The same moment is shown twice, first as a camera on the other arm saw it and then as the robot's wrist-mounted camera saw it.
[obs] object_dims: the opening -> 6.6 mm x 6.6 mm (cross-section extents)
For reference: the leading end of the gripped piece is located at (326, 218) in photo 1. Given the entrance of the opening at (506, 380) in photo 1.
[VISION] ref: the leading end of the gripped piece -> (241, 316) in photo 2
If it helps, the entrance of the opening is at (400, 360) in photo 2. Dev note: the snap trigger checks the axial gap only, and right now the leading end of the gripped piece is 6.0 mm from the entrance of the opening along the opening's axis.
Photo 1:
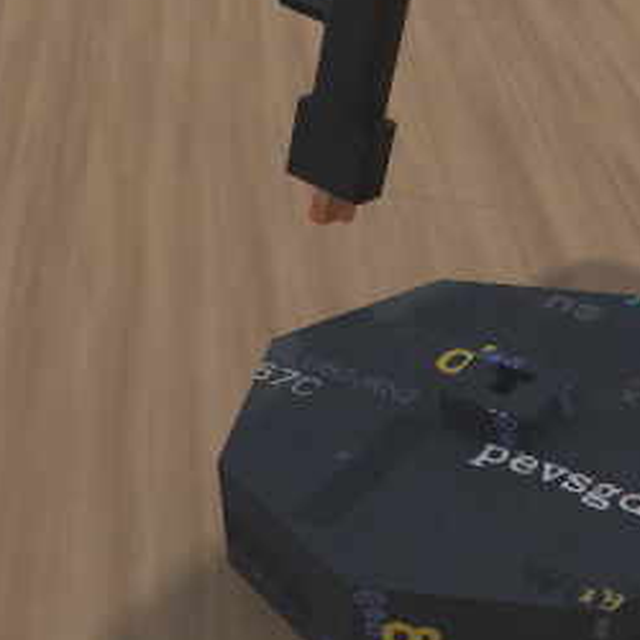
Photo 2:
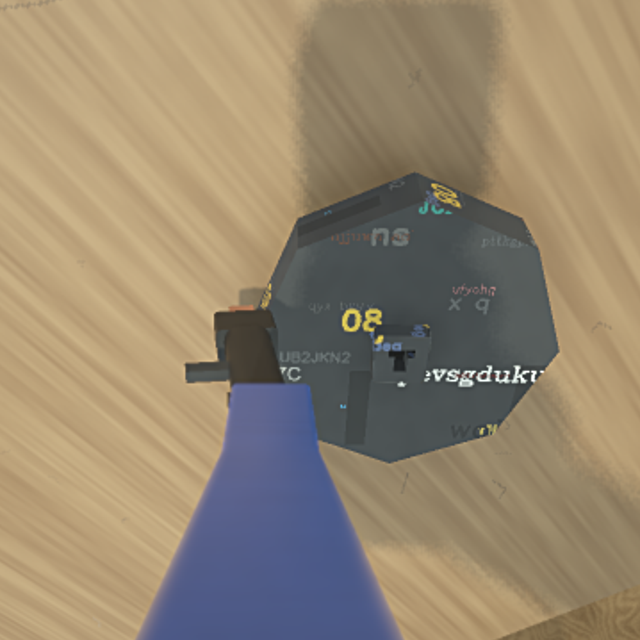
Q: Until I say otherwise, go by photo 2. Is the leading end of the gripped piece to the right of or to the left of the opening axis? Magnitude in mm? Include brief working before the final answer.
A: Tip at (241, 316), opening at (400, 360)
Gap along the axis ≈ 6.0 mm
Pushed straight in, it lands at (242, 303)
Its miss has a component of 155.5 px to the left
Scale that way ≈ 4.0 px/mm
Offset = 155.5 / 4.0 = 38.9 mm
=> Left, 38.9 mm
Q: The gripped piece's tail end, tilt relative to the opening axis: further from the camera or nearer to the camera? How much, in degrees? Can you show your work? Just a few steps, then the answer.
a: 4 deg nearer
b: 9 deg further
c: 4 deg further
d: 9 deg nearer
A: Tip at (241, 316)
30 mm back along its center line: (253, 369)
If it were straight, that would be at (232, 392)
The difference has a component of 19.6 px nearer to the camera
At about 3.97 px/mm, that's 19.6 / 3.97 = 4.9 mm
Its tail end leans asin(4.9 / 30) = 9° that way, so its tip points further from the camera
=> d
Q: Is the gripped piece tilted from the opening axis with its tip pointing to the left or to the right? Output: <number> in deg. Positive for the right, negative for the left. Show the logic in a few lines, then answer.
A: Tip at (241, 316)
30 mm back along its center line: (253, 369)
If it were straight, that would be at (232, 392)
The difference has a component of 23.2 px to the right
At about 4.82 px/mm, that's 23.2 / 4.82 = 4.8 mm
Its tail end leans asin(4.8 / 30) = 9° that way, so its tip points to the left
=> -9
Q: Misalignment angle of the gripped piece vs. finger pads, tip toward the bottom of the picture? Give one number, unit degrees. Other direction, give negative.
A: -4
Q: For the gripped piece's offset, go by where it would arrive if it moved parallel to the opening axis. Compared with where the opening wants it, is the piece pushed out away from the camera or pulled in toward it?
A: Pulled in
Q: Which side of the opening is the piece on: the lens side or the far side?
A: the lens side
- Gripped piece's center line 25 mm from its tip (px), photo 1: (358, 57)
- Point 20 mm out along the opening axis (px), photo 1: (511, 248)
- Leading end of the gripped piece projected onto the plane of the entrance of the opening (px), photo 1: (328, 254)
